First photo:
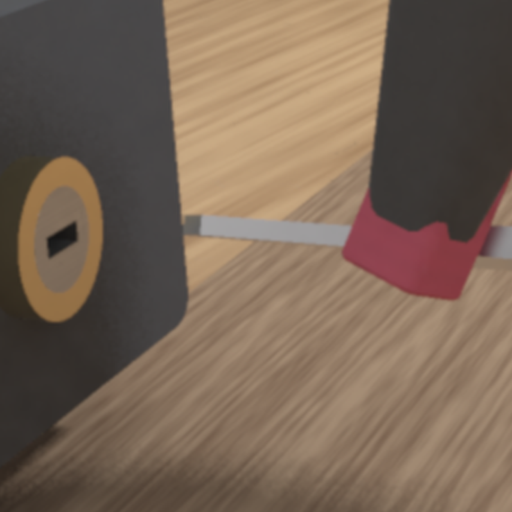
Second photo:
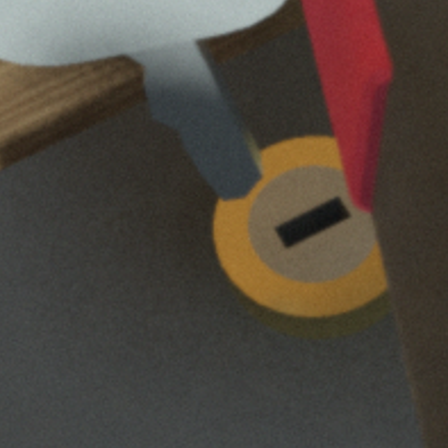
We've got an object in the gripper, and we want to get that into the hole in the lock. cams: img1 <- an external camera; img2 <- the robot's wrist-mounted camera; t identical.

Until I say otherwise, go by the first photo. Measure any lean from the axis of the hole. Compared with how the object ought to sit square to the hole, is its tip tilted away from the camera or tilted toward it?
Toward it
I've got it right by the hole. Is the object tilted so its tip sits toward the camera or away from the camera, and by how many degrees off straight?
Tip toward the camera, 7°
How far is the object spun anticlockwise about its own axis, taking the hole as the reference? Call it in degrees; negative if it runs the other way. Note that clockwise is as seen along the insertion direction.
-23
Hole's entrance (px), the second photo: (312, 222)
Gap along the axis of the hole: 13.4 mm
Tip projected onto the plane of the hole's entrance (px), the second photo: (254, 257)
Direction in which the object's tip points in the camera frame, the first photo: [-0.92, -0.06, 0.38]
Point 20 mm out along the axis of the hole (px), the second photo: (288, 112)
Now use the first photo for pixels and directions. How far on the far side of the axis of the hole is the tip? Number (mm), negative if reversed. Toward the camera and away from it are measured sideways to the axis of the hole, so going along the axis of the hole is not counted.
6.2
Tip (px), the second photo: (233, 188)
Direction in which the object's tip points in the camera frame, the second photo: [0.33, 0.63, 0.70]
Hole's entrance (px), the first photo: (62, 239)
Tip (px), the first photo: (186, 225)
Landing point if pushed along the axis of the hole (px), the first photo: (89, 218)
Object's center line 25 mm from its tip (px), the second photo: (149, 33)
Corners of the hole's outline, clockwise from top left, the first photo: (45, 238), (76, 219), (78, 240), (48, 259)
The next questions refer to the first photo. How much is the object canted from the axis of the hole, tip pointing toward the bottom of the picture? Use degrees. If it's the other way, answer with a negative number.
0
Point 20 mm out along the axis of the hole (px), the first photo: (213, 250)
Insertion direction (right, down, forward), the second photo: [0.22, 0.65, 0.73]
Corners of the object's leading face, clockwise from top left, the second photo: (221, 179), (243, 175), (245, 197), (223, 201)
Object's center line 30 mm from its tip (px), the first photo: (437, 244)
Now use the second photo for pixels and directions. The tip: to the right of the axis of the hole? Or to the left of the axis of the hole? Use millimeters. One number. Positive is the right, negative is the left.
-6.4
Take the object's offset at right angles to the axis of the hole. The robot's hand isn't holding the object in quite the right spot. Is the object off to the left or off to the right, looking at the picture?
It's off to the left.
